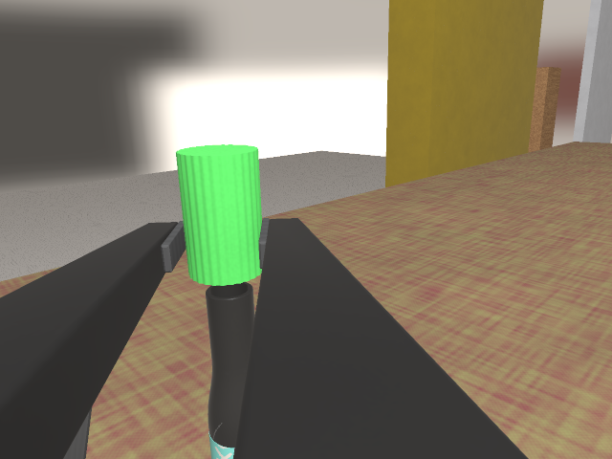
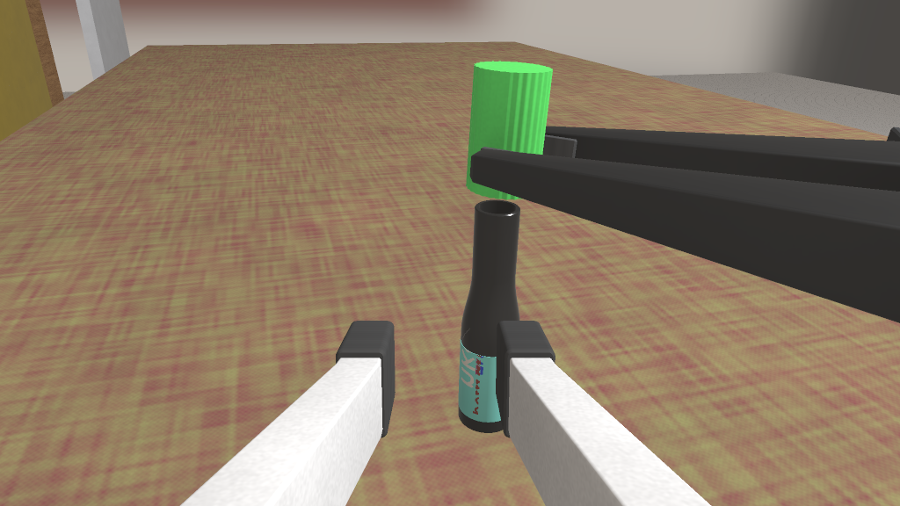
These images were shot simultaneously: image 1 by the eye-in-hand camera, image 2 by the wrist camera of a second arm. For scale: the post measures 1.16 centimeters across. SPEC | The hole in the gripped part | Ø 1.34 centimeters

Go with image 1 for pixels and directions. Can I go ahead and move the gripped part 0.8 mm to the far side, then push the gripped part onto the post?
Yes. It's already straight, so go ahead.
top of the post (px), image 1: [229, 289]
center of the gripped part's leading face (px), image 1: [227, 269]
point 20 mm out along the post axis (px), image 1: [223, 210]
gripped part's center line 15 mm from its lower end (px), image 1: [222, 210]
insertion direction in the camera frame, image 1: [0.02, 0.96, 0.27]
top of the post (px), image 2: [497, 207]
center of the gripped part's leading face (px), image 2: [501, 187]
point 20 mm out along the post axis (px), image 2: [502, 128]
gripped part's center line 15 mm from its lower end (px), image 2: [507, 127]
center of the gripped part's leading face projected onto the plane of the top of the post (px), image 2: [500, 207]
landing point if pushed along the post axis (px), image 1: [228, 290]
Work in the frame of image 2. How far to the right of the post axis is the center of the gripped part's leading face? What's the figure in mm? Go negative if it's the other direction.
0.8
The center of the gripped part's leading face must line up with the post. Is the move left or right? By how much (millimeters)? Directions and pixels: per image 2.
0.8 mm left
